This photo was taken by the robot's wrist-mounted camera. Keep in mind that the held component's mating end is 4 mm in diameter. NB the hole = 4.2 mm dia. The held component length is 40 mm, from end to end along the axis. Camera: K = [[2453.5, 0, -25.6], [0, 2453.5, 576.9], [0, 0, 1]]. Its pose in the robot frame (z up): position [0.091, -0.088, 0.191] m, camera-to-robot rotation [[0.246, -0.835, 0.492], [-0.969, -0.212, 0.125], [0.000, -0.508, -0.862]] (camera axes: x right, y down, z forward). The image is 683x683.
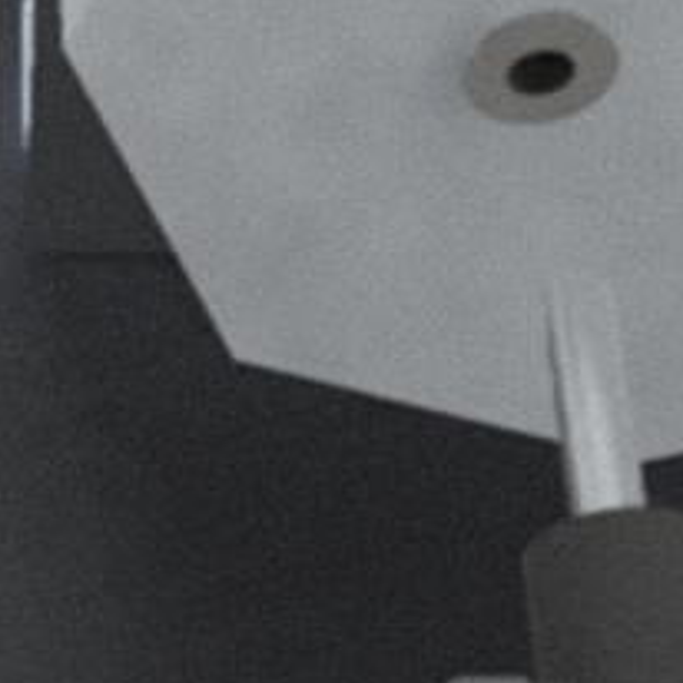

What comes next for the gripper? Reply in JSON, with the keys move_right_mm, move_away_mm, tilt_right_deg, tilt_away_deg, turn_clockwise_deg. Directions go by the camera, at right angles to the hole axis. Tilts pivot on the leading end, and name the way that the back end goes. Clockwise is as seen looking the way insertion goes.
{"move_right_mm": 0.0, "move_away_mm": 0.0, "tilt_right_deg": 0, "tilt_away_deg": 0, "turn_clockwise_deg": 0}
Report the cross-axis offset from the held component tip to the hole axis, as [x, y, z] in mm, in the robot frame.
[0.0, 0.0, 0.0]
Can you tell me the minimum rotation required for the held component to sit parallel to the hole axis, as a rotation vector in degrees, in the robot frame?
[0, 0, 0]
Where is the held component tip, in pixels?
[573, 286]
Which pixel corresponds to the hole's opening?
[541, 72]
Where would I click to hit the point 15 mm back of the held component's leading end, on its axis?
[607, 506]
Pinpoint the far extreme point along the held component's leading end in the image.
[575, 300]
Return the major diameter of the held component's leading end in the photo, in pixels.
50
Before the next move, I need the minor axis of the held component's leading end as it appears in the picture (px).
28
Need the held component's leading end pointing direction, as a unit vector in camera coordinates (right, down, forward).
[0.00, -0.86, 0.51]
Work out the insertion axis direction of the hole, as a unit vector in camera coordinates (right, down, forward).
[0.00, -0.86, 0.51]
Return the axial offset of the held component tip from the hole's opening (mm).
16.2
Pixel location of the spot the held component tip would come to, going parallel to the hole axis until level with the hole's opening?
[540, 72]
